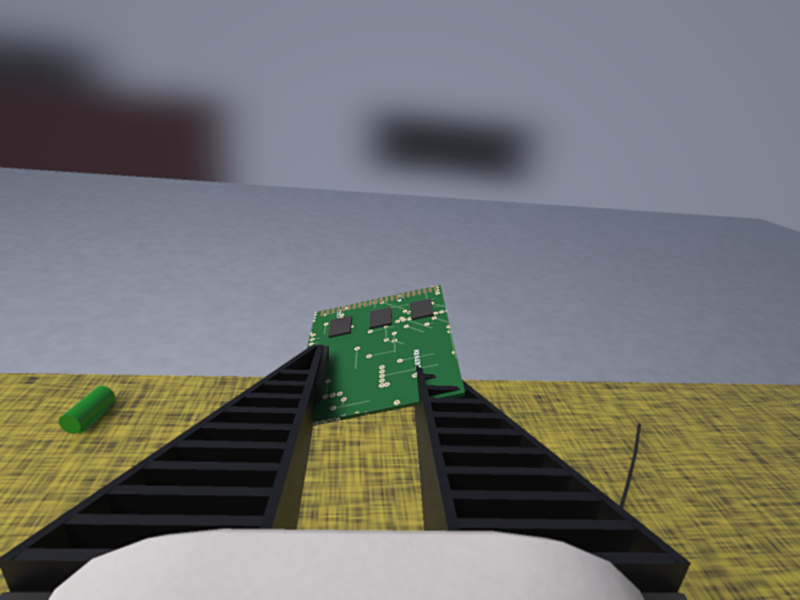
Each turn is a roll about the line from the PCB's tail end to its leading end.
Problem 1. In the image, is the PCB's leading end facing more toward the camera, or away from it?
away

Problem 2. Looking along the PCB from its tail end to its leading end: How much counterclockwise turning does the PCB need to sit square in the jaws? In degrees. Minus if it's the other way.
-17

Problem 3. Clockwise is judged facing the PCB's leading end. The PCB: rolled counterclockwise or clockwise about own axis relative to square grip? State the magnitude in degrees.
17° clockwise

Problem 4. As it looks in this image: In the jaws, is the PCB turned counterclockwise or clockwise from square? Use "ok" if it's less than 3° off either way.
counterclockwise
